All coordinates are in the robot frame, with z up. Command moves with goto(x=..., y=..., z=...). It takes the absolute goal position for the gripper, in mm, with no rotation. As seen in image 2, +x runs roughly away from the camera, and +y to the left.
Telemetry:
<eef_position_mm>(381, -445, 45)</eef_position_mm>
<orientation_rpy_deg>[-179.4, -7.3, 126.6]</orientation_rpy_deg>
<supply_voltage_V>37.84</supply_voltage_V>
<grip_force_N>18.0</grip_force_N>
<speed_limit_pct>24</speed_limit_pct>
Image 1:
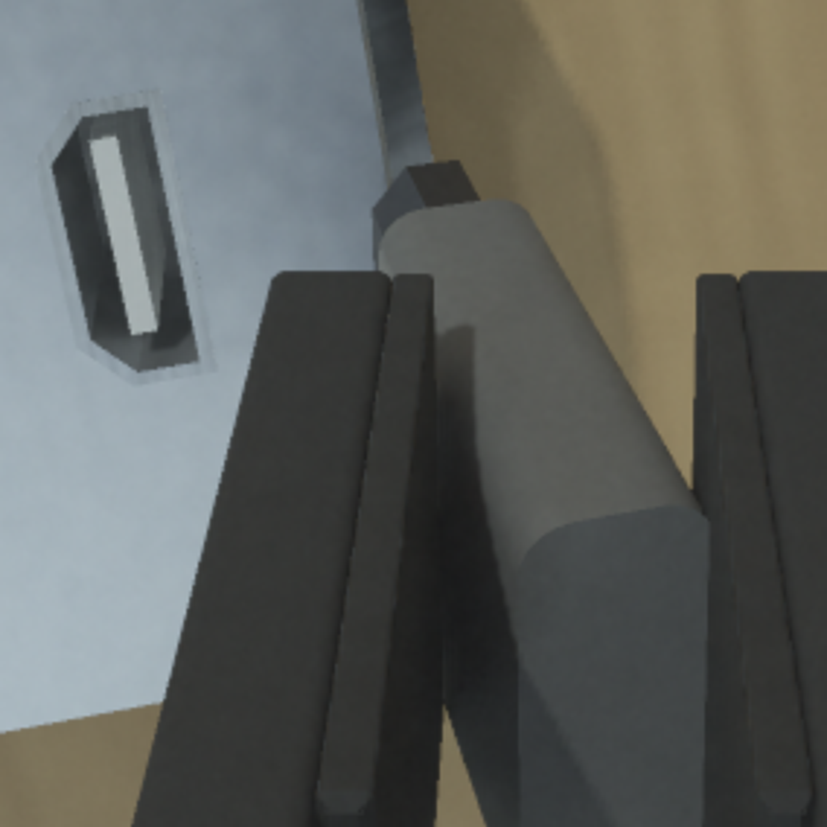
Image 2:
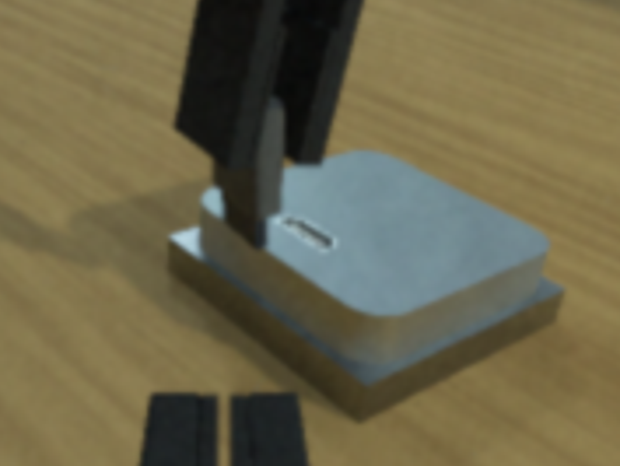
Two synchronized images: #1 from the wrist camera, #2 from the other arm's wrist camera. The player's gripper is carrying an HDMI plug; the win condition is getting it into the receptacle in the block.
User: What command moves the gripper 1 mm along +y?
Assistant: goto(x=381, y=-444, z=45)

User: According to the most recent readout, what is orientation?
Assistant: [-179.4, -7.3, 126.6]
